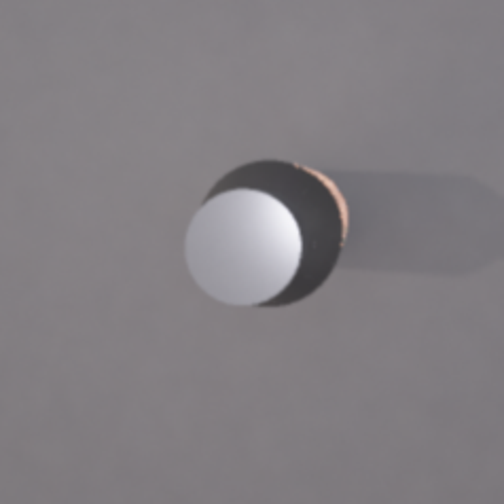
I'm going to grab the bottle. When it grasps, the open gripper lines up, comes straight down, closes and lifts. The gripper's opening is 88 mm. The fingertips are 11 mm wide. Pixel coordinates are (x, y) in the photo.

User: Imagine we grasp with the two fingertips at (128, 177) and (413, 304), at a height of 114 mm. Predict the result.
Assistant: It's held firmly, and lifts cleanly.
